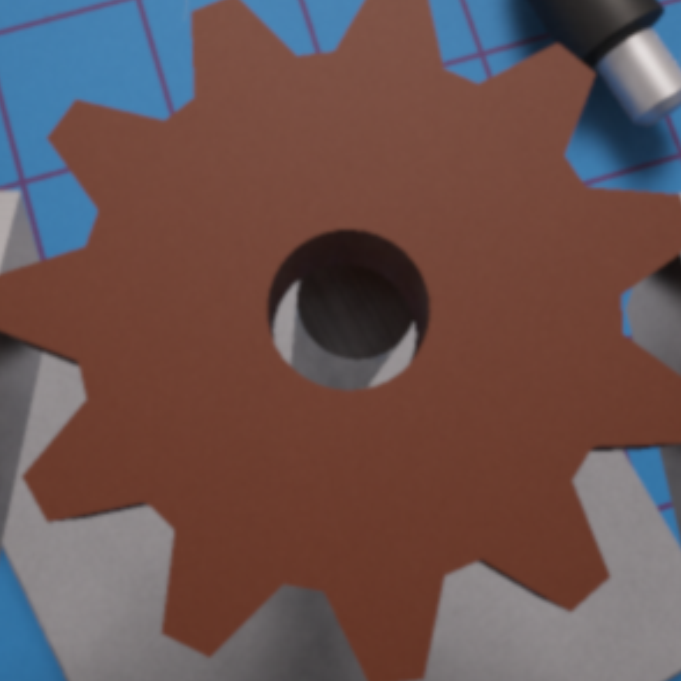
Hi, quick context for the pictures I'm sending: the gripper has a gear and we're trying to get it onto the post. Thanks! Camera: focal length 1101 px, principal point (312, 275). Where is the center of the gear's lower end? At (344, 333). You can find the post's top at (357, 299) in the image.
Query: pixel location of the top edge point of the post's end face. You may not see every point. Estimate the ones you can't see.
(356, 240)
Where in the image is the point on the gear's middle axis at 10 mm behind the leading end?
(347, 315)
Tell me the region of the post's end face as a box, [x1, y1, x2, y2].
[296, 240, 417, 359]
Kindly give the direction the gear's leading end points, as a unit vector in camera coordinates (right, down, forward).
[0.01, 0.20, 0.98]
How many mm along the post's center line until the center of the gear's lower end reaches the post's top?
Hard to tell from nearly end-on: probably 6 to 18 mm. A look from the side would settle it.
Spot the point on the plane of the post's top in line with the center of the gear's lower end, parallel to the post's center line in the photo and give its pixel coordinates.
(339, 347)
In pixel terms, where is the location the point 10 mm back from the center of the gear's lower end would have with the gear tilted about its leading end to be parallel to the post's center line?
(351, 314)
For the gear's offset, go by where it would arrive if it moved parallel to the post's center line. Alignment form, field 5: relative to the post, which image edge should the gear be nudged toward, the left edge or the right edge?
Right edge
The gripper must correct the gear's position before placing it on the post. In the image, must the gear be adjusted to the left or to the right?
To the right
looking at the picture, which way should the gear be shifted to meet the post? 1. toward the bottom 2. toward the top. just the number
2
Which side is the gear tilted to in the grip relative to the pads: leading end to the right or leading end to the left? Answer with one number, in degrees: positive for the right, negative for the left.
0
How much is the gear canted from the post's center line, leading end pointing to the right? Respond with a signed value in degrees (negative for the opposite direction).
2
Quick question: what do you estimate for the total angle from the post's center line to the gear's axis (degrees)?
2
